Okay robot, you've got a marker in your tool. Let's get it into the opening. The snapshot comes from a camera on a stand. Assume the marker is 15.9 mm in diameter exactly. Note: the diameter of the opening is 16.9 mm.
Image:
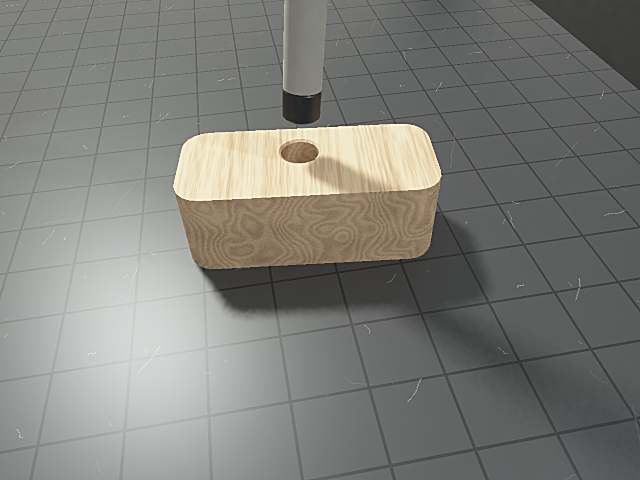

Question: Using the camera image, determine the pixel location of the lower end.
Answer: [301, 117]
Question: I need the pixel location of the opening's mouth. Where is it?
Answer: [299, 150]
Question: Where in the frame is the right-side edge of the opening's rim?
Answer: [318, 149]
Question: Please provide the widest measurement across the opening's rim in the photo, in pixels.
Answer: 38
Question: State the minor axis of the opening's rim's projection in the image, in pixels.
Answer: 22
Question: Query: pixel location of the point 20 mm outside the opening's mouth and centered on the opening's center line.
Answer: [297, 111]
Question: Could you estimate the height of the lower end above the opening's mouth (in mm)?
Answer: 18
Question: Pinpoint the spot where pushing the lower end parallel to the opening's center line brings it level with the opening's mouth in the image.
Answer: [303, 152]
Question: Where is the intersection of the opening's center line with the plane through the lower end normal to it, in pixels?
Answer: [297, 115]
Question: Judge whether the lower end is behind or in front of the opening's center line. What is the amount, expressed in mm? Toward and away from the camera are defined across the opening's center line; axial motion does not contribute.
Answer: 1 mm in front
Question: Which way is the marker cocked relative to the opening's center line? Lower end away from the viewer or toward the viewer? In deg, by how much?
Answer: 6.0° toward
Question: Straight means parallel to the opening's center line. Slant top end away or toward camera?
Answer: toward
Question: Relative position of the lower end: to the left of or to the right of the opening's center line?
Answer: Right
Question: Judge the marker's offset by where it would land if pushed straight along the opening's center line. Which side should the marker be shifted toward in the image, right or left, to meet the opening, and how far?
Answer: Left, 1 mm
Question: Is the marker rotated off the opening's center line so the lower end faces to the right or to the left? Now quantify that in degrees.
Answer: 5.1° left
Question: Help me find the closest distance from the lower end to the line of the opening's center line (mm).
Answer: 2
